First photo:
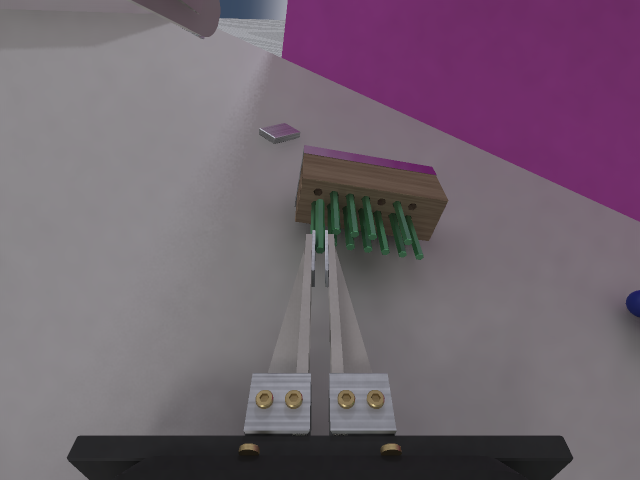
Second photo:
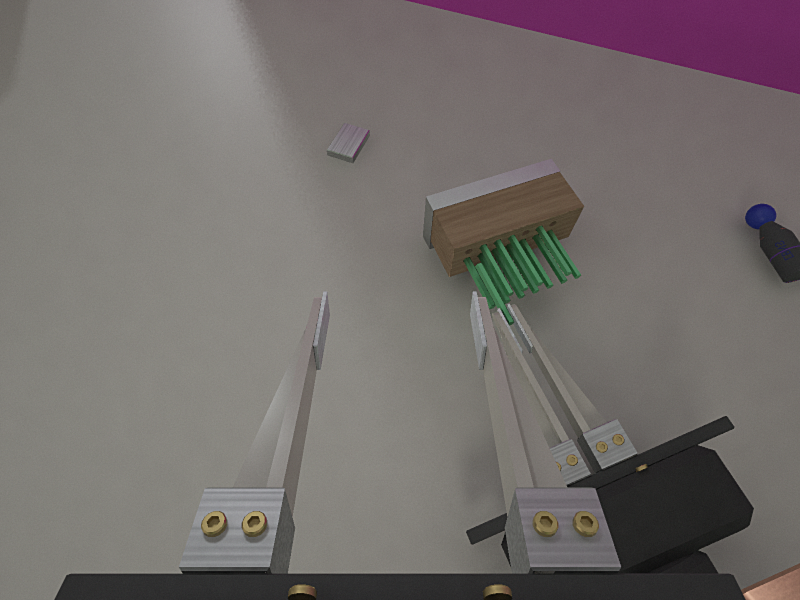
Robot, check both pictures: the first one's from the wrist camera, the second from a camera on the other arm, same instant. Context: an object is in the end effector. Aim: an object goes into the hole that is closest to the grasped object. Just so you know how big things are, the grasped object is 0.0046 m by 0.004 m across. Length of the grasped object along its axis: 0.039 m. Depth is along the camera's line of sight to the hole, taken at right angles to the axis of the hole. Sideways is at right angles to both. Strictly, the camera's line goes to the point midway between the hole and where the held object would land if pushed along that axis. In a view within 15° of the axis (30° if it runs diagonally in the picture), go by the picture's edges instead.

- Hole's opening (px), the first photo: [318, 192]
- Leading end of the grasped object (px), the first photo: [320, 202]
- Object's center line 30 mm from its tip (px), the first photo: [320, 238]
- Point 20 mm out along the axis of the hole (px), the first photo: [317, 213]
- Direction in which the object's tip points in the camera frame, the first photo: [0.00, -0.63, 0.78]
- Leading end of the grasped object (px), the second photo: [478, 264]
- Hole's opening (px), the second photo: [468, 251]
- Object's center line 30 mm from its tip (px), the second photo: [503, 309]
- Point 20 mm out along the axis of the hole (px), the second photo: [484, 279]
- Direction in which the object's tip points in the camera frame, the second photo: [-0.36, -0.82, 0.44]
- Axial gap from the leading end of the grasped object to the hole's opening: 10.4 mm
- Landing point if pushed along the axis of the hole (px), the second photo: [470, 250]
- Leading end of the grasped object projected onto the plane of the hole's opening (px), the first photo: [320, 191]
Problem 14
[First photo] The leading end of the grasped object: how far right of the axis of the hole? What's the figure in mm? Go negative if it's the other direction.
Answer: 1.1
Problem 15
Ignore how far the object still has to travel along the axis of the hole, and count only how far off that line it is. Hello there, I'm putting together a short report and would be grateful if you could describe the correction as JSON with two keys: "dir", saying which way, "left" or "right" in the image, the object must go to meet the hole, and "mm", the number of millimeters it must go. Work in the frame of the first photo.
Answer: {"dir": "left", "mm": 1.1}
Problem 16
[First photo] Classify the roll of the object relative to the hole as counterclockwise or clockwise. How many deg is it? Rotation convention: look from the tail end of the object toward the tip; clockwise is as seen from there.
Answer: Can't tell exactly from this view: somewhere between 13° clockwise and 20° counterclockwise. I'd look again from closer, or from another side.
